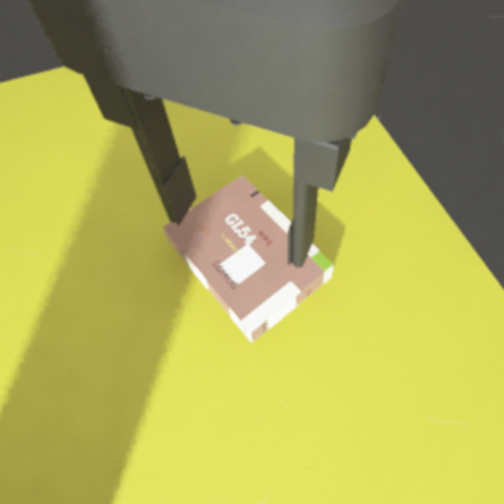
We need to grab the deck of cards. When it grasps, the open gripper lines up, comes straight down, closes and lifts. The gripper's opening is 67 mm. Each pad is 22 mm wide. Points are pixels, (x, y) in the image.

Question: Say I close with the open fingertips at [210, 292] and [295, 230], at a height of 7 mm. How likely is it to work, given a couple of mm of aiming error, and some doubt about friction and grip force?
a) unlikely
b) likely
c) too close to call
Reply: c
